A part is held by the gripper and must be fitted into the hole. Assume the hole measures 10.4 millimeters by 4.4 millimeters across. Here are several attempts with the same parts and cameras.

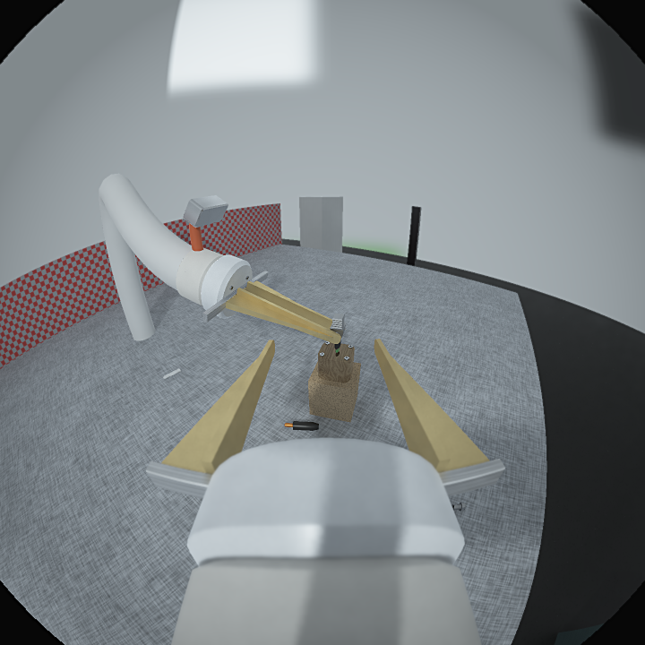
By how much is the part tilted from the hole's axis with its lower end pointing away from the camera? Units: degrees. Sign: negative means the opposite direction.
1
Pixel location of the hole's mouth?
(337, 353)
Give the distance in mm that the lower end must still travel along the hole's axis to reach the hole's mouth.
6.4 mm

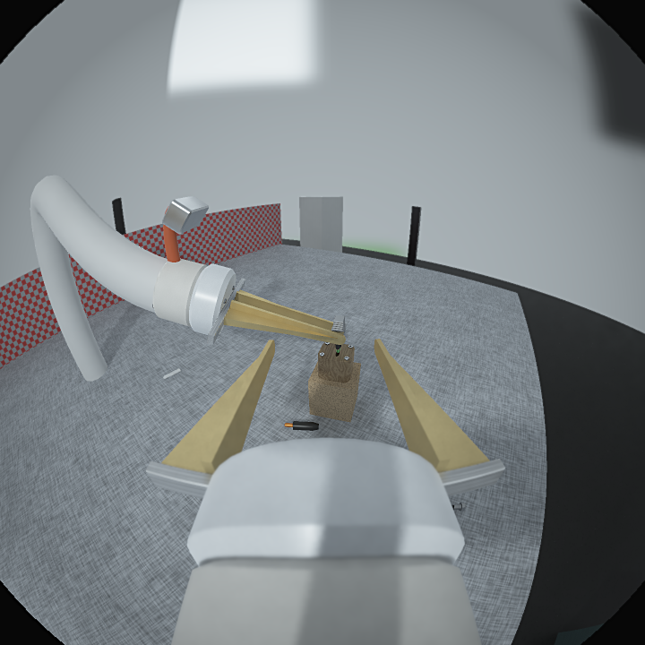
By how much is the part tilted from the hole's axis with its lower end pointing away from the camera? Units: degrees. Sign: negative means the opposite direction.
4
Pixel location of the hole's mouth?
(337, 353)
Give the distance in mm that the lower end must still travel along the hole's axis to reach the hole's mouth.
2.3 mm

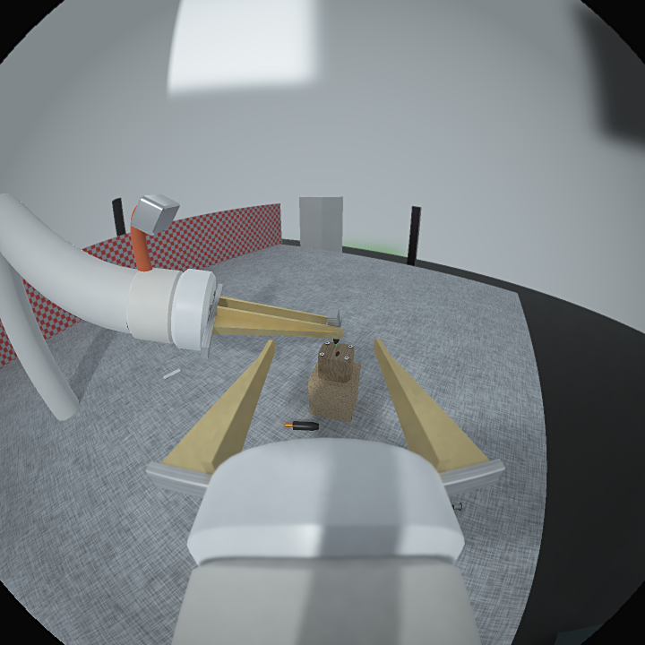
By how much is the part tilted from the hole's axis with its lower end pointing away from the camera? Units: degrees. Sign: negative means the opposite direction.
13
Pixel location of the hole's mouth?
(337, 353)
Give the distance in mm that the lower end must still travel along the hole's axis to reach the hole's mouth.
16.9 mm

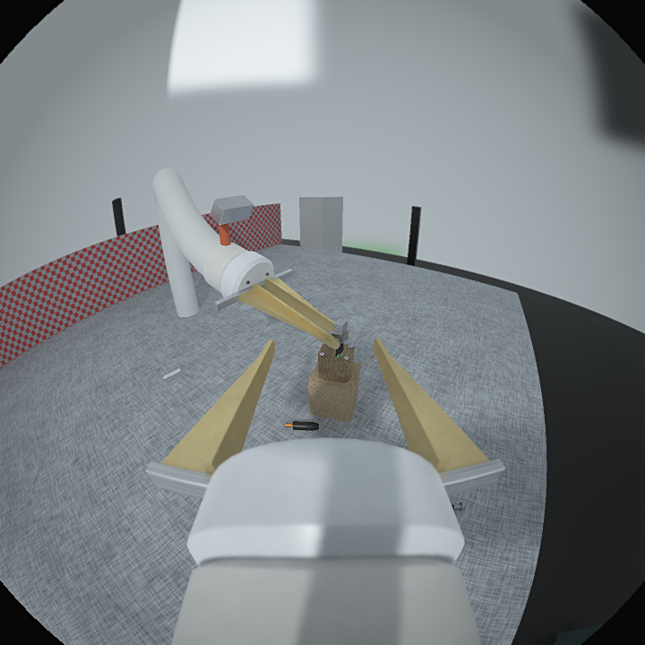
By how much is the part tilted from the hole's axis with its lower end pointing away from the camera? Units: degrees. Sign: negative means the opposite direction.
0
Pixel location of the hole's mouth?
(337, 353)
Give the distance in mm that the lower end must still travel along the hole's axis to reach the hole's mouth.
2.3 mm
